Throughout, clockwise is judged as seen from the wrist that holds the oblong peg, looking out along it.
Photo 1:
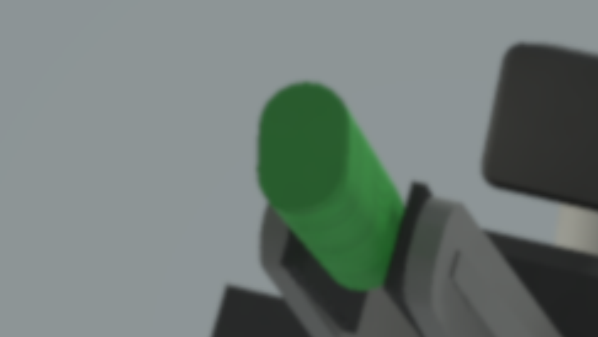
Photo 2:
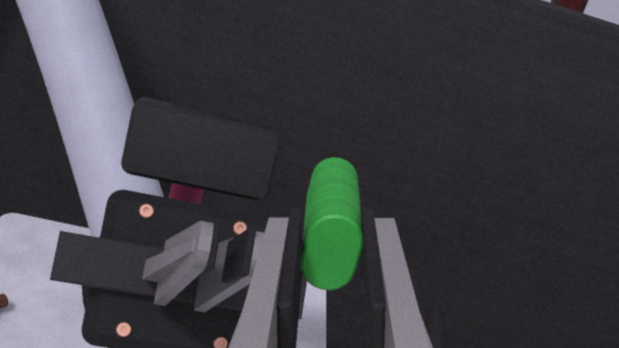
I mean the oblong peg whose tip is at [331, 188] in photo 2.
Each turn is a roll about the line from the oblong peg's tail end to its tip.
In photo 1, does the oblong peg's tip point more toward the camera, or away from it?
Toward
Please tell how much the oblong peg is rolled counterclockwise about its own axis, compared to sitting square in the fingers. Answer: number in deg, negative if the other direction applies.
-14
